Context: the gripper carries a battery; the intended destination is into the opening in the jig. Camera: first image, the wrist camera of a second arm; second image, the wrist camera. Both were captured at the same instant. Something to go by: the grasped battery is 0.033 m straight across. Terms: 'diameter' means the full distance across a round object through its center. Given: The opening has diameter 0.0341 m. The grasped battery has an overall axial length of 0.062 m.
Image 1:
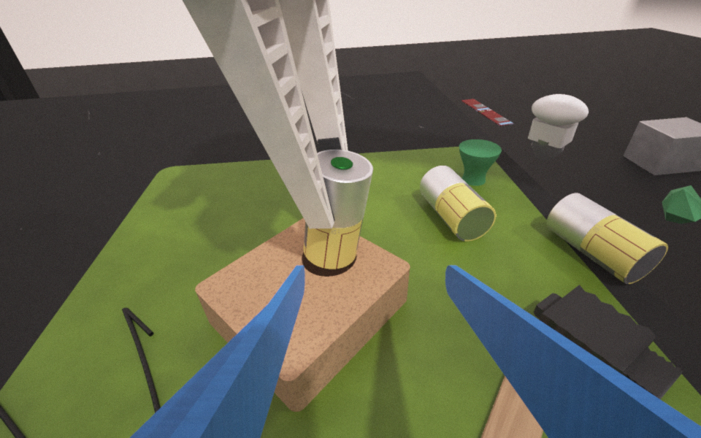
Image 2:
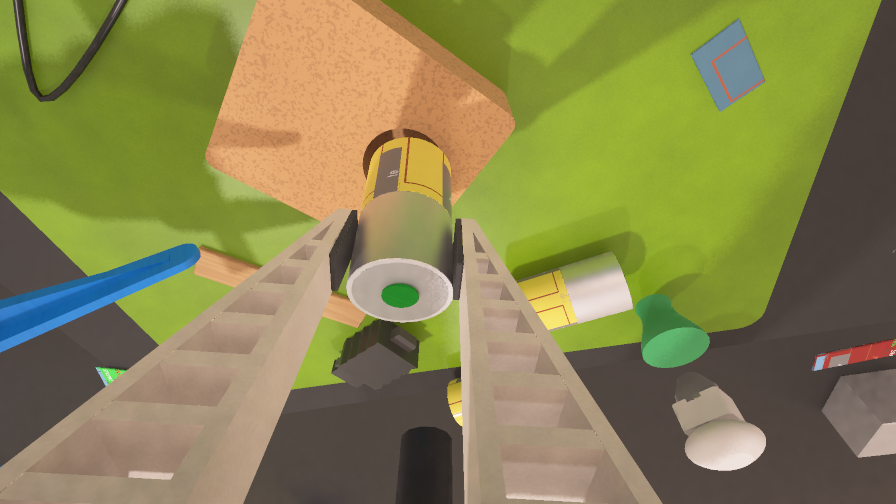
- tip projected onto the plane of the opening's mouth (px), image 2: (411, 169)
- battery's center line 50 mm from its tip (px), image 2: (402, 266)
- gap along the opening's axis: 2.9 mm
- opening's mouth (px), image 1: (329, 256)
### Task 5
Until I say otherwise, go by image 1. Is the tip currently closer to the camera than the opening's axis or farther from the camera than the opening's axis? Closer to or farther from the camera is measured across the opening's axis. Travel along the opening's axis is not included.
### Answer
farther
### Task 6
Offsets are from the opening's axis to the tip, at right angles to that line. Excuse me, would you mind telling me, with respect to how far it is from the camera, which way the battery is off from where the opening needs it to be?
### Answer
Too far from the camera
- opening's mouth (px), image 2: (404, 168)
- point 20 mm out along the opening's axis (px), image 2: (400, 193)
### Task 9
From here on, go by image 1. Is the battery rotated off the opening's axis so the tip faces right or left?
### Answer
left
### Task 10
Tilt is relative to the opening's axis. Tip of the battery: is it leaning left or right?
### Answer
Left.
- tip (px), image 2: (410, 172)
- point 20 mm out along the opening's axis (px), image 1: (326, 231)
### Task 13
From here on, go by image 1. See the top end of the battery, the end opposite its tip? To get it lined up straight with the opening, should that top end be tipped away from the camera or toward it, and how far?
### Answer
Away from the camera, 2 degrees.
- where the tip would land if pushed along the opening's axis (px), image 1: (330, 253)
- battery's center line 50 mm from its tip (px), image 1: (339, 182)
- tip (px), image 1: (330, 249)
